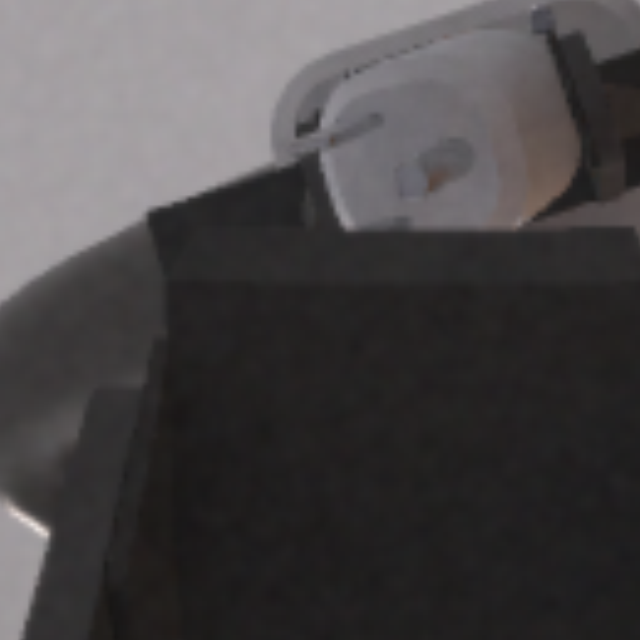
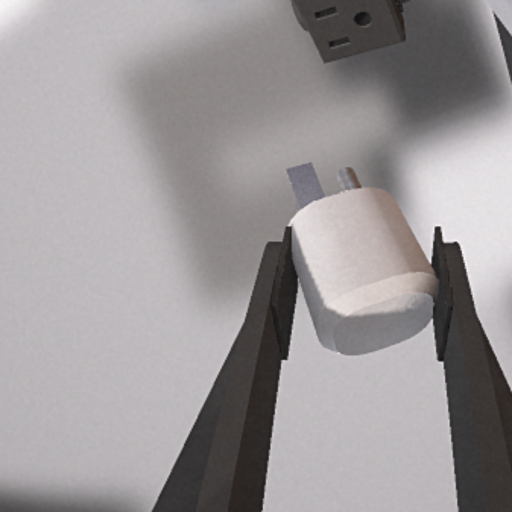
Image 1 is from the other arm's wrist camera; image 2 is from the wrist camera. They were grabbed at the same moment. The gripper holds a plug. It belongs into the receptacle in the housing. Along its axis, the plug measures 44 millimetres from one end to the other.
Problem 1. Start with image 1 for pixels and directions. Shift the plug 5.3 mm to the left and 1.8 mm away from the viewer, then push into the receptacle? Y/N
No. That move goes the wrong way. Tilt the plug's back end 20° to the left and 4° away from the viewer, pivoting on its tip. Turn it 16° anticlockwise, as seen from its back end. Move the plug 5.3 mm to the right and 1.8 mm away from the viewer. Then guide it straight in.
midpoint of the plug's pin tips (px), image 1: [363, 192]
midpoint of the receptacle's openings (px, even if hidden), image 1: [395, 409]
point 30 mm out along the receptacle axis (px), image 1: [403, 299]
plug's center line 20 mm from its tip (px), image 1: [427, 157]
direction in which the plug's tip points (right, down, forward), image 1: [-0.35, 0.07, -0.94]
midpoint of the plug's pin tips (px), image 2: [322, 179]
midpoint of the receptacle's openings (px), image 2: [346, 24]
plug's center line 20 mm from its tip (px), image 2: [346, 238]
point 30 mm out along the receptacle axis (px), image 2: [343, 79]
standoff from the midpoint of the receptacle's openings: 64.8 mm
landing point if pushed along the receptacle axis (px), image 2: [335, 34]
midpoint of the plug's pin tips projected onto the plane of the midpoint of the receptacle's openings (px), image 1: [326, 376]
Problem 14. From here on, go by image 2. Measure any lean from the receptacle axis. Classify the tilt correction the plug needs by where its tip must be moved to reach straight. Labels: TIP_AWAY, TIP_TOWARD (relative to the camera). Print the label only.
TIP_TOWARD
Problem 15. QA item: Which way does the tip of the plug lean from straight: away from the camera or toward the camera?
The tip leans 8° away from the camera.
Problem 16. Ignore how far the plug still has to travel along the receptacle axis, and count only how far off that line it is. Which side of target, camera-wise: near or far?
Far.
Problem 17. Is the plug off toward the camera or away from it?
away
